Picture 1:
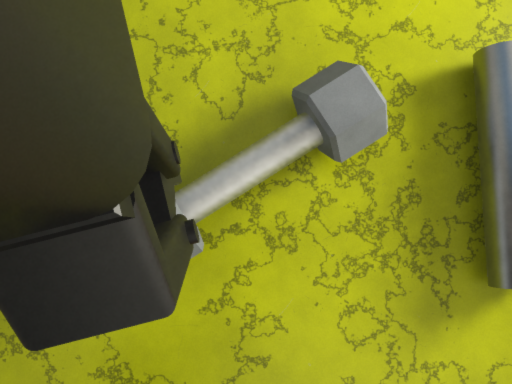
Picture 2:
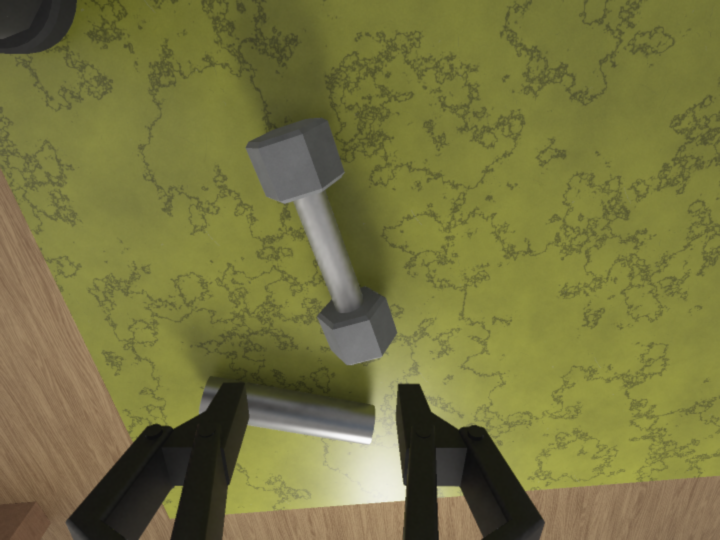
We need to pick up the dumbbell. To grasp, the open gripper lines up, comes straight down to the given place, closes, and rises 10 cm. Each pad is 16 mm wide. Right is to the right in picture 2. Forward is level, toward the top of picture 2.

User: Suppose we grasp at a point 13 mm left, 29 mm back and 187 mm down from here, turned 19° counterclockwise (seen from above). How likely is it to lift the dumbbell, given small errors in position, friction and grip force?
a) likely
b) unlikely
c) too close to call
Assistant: c
